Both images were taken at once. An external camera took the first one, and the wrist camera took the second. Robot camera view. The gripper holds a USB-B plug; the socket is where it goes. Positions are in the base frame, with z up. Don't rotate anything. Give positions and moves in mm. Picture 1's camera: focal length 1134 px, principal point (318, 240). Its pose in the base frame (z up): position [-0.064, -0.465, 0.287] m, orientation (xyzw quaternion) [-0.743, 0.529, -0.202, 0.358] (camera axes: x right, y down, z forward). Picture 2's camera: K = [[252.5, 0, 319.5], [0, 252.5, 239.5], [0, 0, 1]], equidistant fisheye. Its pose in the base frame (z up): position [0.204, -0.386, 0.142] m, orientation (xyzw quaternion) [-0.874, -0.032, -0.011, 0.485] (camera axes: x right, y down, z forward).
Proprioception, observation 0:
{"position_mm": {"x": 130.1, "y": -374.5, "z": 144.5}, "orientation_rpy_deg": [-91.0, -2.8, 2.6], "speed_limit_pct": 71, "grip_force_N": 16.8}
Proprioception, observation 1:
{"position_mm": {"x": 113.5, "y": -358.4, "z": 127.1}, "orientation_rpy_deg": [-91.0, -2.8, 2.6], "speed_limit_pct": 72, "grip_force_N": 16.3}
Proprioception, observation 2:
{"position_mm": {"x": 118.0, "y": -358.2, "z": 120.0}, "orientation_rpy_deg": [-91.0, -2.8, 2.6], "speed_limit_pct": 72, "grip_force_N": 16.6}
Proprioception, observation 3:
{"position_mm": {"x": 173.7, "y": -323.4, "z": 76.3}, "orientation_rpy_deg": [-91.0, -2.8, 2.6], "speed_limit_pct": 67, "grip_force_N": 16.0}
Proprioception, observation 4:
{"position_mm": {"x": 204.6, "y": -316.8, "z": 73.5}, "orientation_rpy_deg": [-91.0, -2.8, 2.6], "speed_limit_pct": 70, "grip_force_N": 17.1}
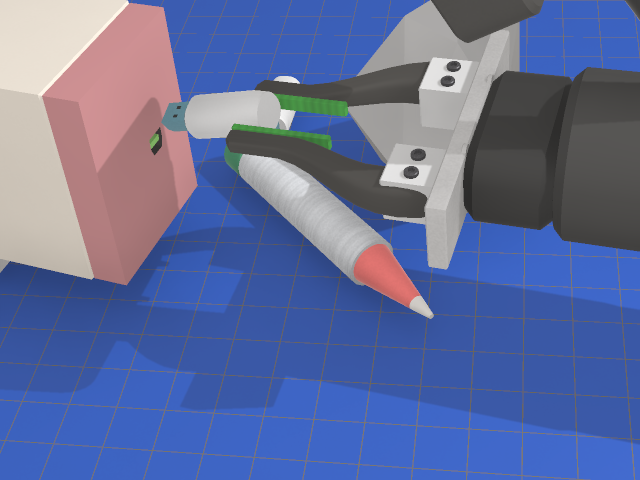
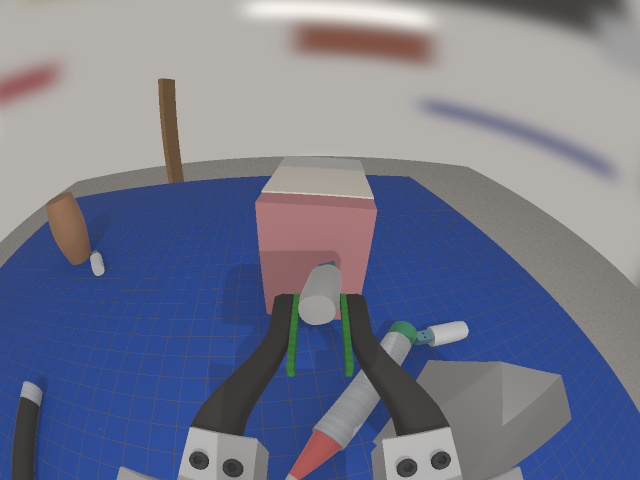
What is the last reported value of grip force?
17.1 N
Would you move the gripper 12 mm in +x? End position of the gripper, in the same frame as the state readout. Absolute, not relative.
{"x": 216.6, "y": -316.8, "z": 73.5}
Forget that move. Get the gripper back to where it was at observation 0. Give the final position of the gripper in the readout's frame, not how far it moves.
{"x": 130.1, "y": -374.5, "z": 144.5}
